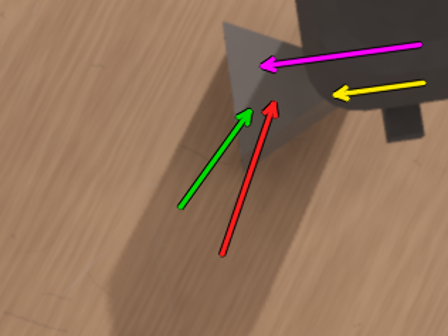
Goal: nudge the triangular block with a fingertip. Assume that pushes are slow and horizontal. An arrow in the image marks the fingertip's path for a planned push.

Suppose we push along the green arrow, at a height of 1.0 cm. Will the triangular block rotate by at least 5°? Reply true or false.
false
